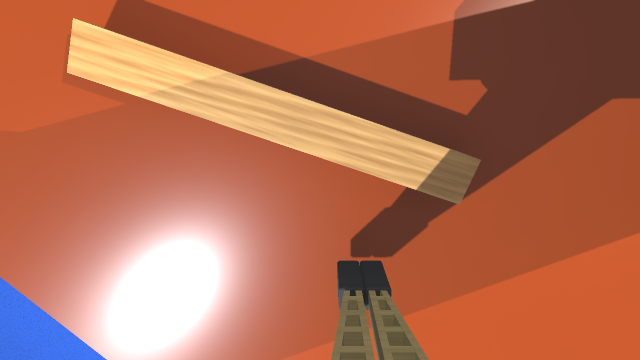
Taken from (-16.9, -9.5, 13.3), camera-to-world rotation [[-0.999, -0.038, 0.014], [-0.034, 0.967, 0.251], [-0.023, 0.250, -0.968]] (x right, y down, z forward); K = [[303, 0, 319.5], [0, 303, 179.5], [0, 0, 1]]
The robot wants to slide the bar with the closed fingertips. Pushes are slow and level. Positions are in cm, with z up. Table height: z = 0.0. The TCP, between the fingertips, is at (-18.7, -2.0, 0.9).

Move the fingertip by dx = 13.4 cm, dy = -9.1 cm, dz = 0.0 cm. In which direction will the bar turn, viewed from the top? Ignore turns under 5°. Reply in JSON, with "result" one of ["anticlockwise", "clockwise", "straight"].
{"result": "straight"}
